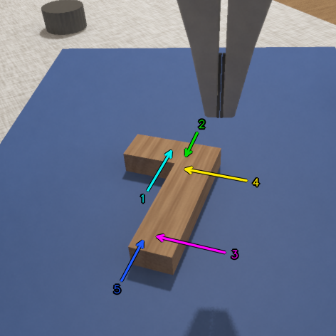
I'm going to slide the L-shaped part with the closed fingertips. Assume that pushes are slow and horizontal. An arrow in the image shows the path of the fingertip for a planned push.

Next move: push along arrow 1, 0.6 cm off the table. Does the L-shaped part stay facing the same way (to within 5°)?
No.
